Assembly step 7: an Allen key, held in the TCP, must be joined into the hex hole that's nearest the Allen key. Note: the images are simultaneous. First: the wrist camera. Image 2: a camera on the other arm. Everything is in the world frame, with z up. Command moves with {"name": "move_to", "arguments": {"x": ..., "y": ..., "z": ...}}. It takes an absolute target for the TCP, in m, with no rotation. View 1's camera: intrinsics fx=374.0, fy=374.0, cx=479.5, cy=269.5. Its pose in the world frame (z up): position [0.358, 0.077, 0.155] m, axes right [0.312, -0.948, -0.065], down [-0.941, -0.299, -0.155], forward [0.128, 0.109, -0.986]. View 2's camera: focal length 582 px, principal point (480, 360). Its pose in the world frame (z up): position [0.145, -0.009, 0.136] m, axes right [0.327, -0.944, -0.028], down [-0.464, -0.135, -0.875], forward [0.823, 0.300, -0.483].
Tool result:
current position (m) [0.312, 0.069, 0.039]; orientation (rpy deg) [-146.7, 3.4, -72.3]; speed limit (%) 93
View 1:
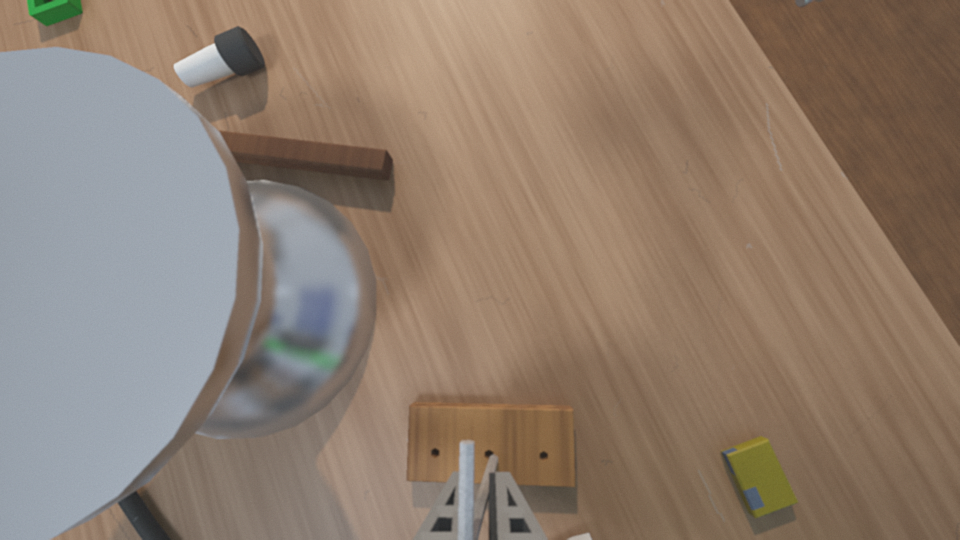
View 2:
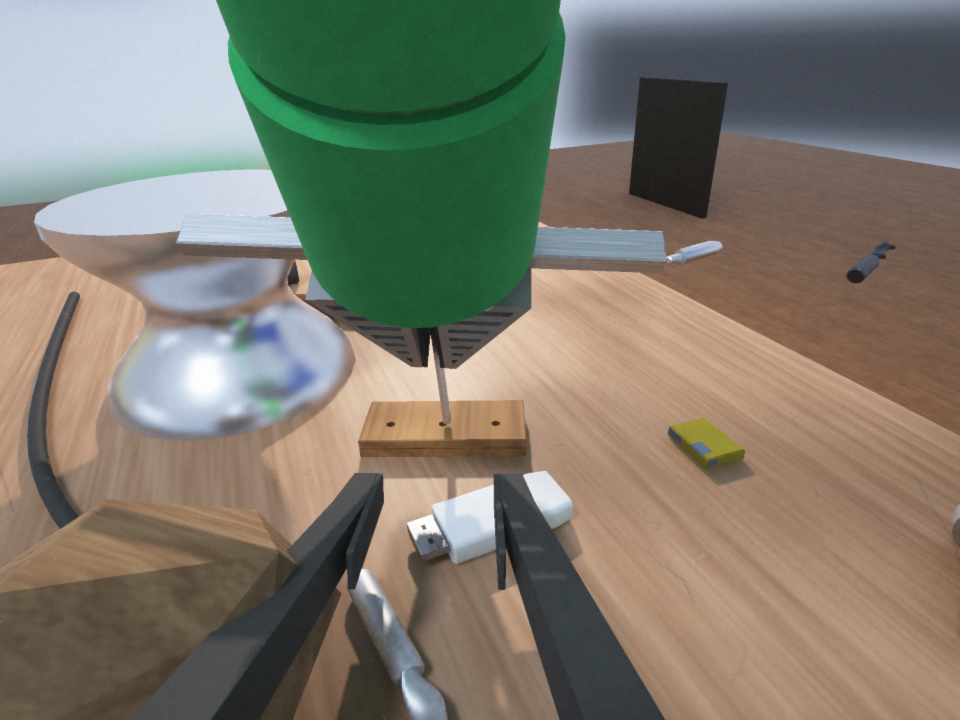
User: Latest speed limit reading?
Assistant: 93%
